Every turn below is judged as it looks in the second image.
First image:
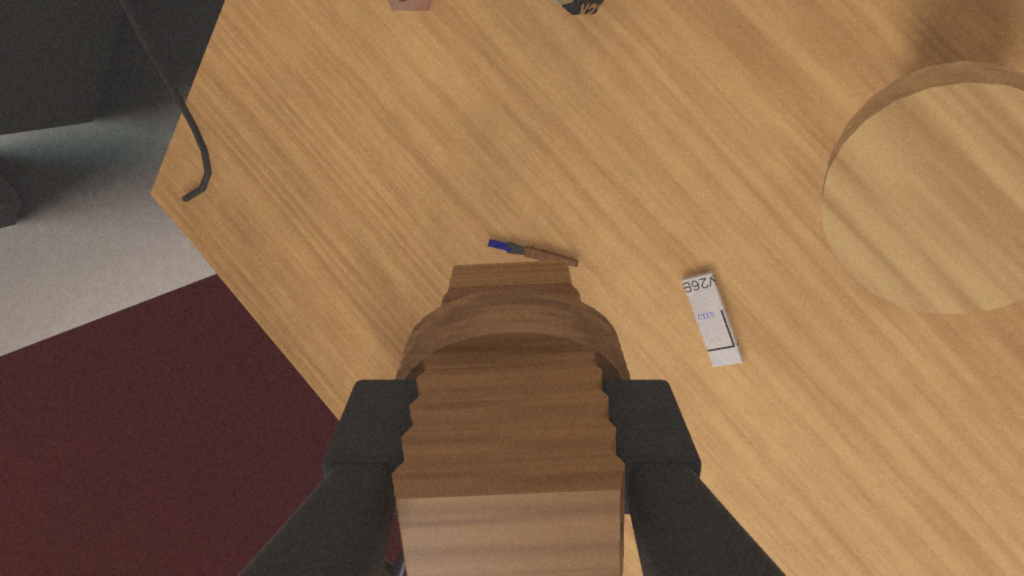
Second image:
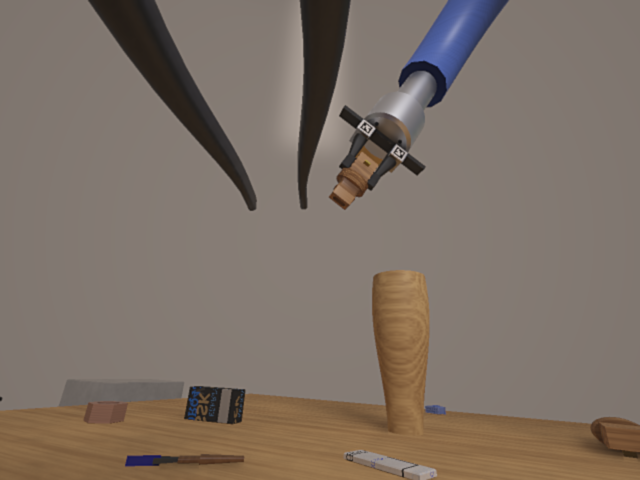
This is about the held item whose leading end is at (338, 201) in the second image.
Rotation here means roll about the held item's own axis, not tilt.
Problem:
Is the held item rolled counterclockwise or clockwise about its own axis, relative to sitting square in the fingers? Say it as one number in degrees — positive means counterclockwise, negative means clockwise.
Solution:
-3
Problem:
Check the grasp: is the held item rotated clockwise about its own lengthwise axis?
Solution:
yes
